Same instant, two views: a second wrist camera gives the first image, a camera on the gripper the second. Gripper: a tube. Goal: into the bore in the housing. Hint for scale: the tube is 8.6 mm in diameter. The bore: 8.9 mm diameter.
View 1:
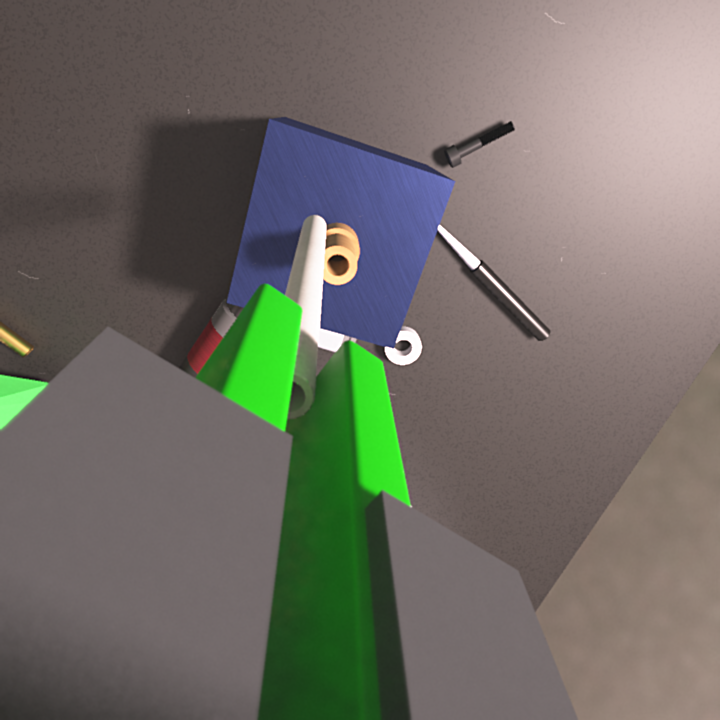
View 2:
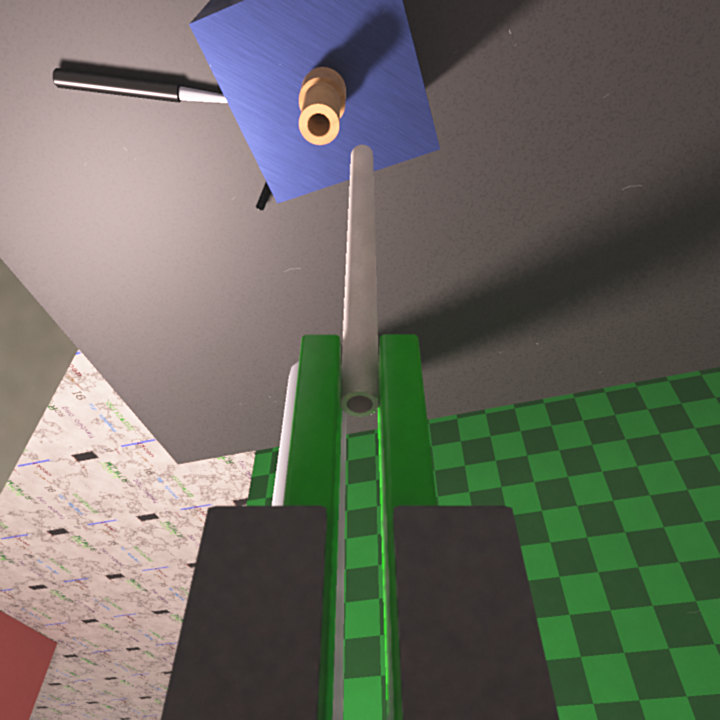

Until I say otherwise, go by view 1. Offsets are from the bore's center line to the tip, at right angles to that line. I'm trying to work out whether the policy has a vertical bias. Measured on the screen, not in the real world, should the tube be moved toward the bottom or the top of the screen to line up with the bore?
Bottom
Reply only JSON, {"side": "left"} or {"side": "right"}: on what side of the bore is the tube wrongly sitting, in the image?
{"side": "left"}
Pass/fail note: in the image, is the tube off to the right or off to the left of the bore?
Off to the left
